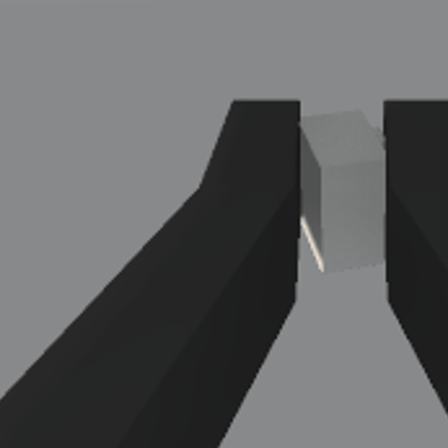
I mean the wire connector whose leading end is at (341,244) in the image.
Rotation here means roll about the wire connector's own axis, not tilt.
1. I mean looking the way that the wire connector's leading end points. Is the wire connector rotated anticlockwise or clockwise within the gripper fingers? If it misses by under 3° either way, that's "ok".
anticlockwise
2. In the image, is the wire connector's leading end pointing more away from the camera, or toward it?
away
